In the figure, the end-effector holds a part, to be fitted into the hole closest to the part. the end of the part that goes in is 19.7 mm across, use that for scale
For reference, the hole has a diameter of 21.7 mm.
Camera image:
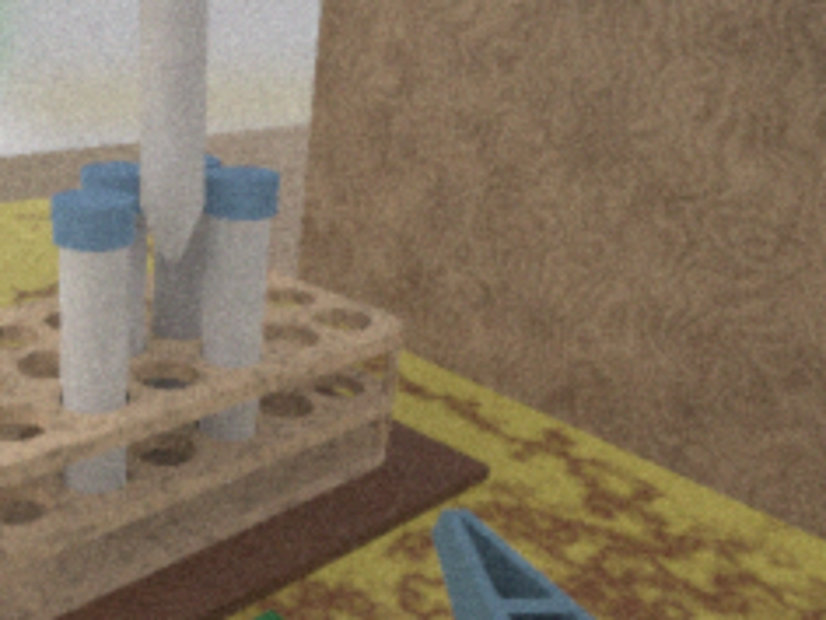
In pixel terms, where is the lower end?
(171, 258)
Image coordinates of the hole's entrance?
(166, 374)
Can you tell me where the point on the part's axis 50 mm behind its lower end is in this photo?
(173, 97)
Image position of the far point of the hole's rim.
(167, 360)
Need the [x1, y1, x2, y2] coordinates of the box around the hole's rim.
[133, 360, 200, 389]
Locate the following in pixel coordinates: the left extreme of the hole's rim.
(133, 373)
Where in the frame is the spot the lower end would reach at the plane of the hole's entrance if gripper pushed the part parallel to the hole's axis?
(168, 363)
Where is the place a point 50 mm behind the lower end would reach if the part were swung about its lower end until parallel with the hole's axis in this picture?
(176, 97)
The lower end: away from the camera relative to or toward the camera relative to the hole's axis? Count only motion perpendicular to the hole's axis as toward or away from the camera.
away
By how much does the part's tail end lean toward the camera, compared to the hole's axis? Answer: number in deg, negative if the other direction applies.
0
